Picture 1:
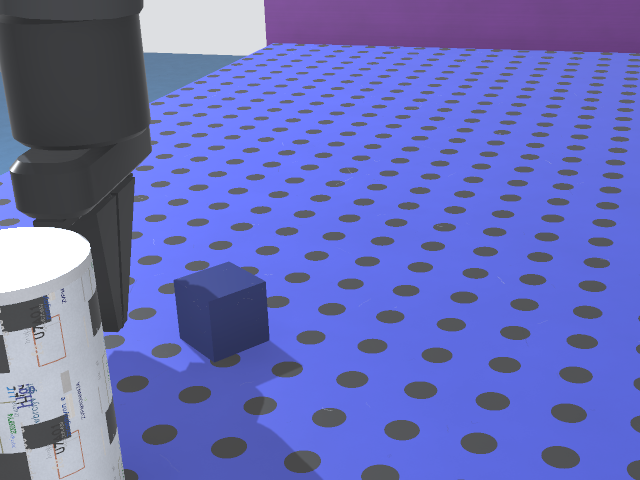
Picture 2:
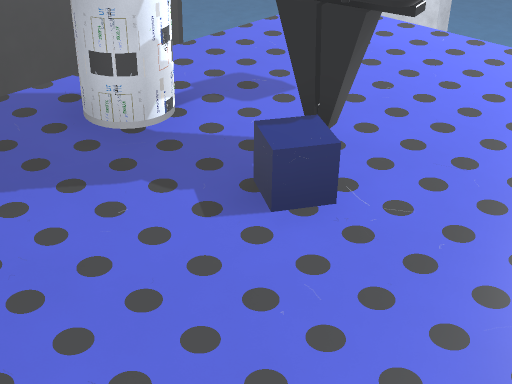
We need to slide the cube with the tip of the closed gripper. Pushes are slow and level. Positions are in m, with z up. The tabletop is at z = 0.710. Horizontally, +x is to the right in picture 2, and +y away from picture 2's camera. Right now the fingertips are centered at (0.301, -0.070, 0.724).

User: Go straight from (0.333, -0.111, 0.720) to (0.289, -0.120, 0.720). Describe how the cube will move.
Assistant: It slides, and turns counterclockwise by about 35° (seen from above).
